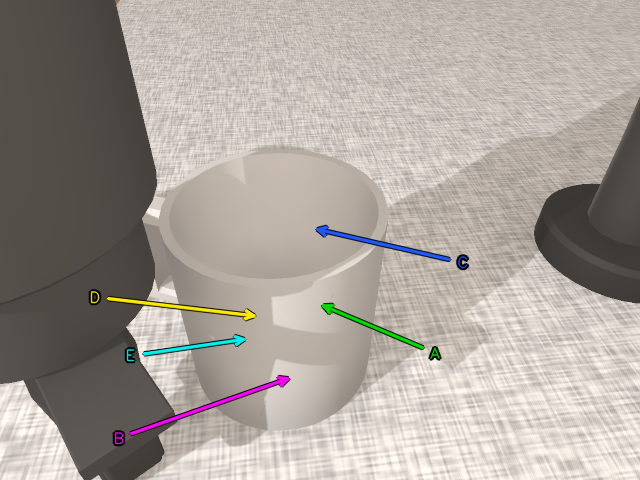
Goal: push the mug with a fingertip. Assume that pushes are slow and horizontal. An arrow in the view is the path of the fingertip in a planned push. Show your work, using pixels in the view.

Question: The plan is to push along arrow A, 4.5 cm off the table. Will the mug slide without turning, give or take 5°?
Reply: Center of mass: (267, 295)
Path: (422, 347) to (323, 305)
The line of the push goes through the center of mass.
That leaves almost no lever to turn it.
Answer: Yes
